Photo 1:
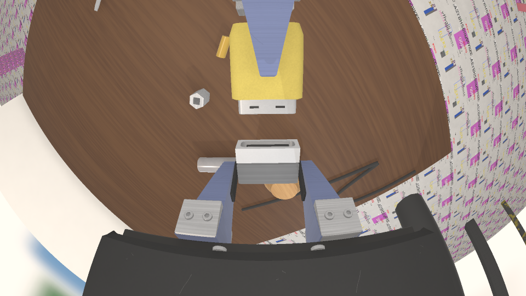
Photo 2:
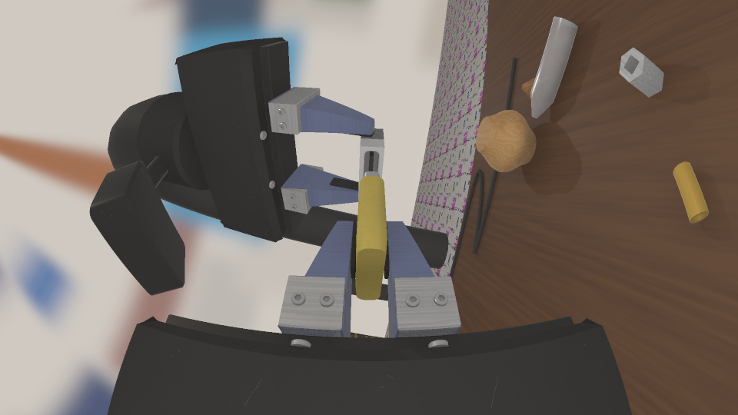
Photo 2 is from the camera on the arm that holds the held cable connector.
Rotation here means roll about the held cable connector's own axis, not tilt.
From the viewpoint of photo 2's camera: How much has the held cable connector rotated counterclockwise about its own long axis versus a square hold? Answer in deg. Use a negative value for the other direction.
-3
